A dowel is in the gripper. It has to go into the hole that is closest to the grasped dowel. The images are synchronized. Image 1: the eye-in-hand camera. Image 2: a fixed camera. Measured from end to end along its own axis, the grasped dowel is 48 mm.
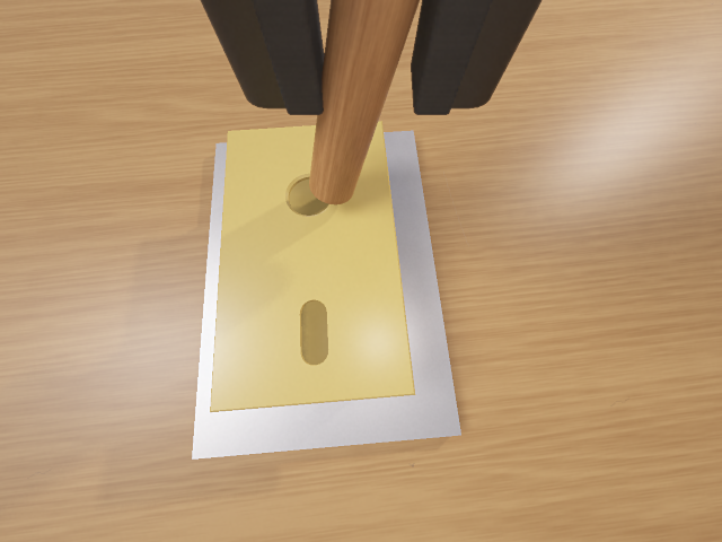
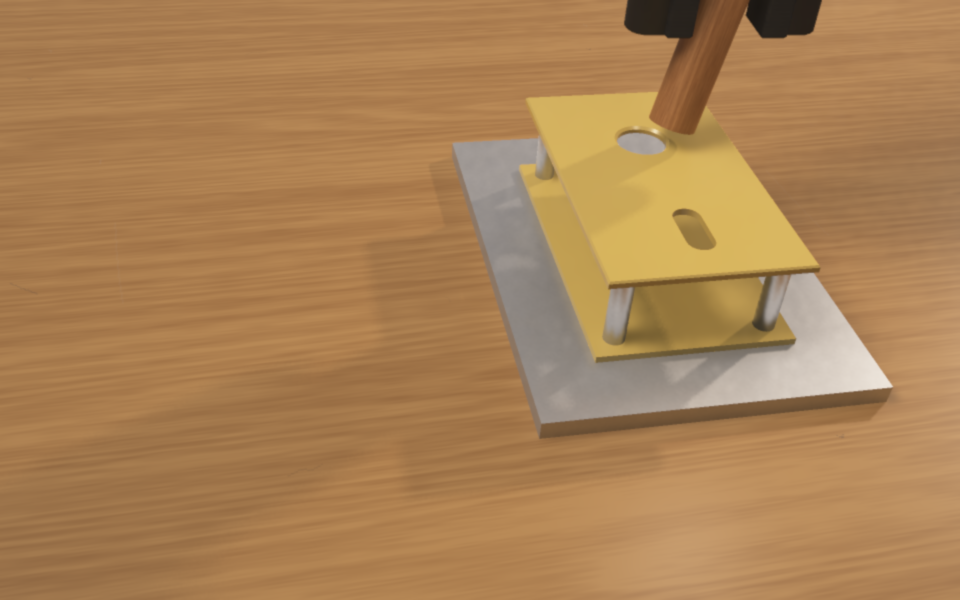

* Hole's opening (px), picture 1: x=309, y=194
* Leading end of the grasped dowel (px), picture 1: x=331, y=186
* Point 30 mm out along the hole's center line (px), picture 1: x=276, y=96
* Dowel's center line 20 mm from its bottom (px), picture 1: x=348, y=114
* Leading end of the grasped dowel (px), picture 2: x=671, y=124
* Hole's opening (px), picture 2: x=641, y=139
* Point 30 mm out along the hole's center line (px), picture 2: x=662, y=23
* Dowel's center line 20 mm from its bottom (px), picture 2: x=703, y=44
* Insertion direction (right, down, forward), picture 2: [-0.05, 0.77, 0.64]
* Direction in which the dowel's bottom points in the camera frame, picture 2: [-0.28, 0.84, 0.45]
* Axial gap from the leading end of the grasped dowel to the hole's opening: 4.4 mm
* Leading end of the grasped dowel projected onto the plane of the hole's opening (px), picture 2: x=668, y=140
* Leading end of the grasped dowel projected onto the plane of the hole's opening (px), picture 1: x=333, y=195
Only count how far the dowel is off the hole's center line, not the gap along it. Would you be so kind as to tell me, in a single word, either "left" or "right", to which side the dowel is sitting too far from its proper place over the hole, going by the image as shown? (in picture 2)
right
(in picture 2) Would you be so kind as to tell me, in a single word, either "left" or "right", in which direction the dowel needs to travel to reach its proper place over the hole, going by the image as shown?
left
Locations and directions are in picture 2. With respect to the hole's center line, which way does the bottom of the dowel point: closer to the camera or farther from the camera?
Closer
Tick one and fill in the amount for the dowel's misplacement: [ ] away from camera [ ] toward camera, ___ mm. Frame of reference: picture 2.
Away from camera, 1.9 mm
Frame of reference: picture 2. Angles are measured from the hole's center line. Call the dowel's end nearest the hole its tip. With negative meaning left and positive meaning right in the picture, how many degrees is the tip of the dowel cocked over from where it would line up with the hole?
-11°
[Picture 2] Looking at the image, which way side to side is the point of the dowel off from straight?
Left
